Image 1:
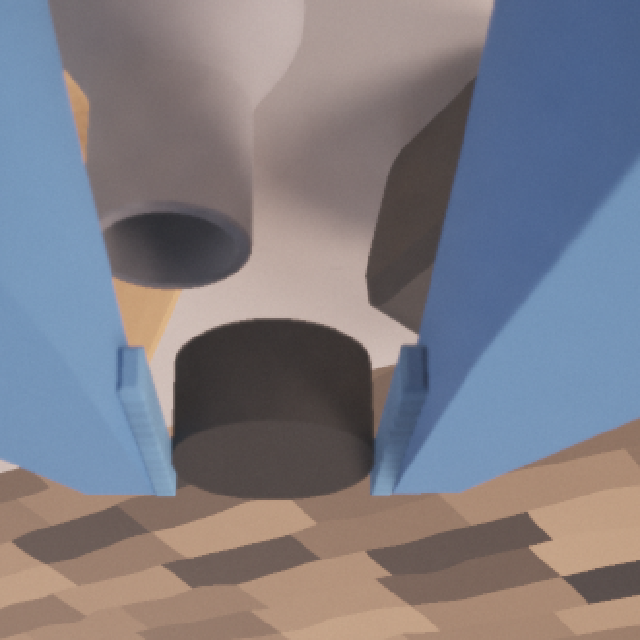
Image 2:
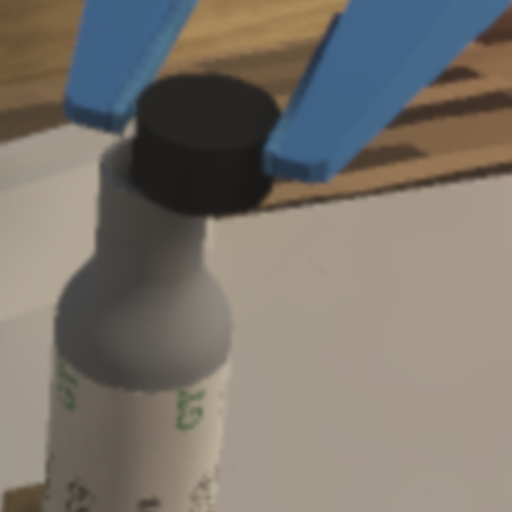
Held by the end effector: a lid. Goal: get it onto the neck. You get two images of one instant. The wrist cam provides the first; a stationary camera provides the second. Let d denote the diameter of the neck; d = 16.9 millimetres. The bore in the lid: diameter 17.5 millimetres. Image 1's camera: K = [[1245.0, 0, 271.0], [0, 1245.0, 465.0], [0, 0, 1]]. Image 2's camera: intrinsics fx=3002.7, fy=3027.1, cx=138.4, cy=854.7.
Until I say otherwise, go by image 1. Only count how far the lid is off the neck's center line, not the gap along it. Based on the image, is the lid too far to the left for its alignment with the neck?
No

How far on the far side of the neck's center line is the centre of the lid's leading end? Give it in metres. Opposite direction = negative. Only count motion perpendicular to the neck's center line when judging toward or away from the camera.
0.0109

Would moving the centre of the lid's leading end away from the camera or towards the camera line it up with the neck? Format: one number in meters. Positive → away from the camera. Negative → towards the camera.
-0.0109

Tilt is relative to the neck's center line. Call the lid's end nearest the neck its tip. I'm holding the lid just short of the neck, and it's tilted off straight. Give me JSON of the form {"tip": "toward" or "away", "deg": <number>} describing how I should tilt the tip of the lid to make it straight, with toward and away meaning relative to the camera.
{"tip": "toward", "deg": 2.3}

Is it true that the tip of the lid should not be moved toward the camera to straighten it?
No
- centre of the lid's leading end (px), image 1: (272, 365)
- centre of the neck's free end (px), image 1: (167, 250)
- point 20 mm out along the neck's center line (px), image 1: (161, 437)
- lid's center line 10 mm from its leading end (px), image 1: (272, 452)
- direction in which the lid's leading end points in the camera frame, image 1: [0.00, -0.92, 0.39]
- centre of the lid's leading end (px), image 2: (201, 179)
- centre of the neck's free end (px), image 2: (156, 163)
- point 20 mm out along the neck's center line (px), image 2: (165, 46)
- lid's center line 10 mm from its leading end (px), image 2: (207, 117)
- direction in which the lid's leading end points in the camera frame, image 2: [-0.07, 0.71, 0.70]
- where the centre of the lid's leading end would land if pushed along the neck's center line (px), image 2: (197, 221)
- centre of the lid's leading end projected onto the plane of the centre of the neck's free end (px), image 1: (272, 303)
